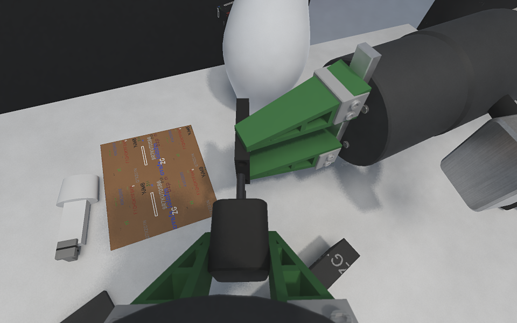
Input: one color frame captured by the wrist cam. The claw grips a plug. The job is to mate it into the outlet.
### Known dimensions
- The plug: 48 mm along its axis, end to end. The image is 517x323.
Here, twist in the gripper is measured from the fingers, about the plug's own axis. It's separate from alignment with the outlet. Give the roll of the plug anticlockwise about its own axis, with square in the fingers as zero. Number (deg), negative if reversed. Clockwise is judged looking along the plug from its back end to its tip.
0
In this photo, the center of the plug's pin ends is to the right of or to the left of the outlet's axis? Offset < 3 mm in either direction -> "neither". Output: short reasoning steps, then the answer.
Tip at [241, 183], outlet at [242, 172]
Gap along the axis ≈ 4.3 mm
Pushed straight in, it lands at [241, 176]
Its miss has a component of 1.0 px to the left
Scale that way ≈ 1.78 px/mm
Offset = 1.0 / 1.78 = 0.6 mm
Final answer: neither
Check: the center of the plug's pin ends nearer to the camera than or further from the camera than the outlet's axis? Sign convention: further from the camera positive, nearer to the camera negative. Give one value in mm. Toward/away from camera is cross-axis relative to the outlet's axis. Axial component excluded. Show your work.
Tip at [241, 183], outlet at [242, 172]
Gap along the axis ≈ 4.3 mm
Pushed straight in, it lands at [241, 176]
Its miss has a component of 3.3 px further from the camera
Scale that way ≈ 0.88 px/mm
Offset = 3.3 / 0.88 = 3.8 mm
Final answer: 3.8
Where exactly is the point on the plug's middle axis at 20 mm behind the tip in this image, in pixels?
[241, 217]
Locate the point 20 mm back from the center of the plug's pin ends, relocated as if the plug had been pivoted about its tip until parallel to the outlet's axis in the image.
[241, 217]
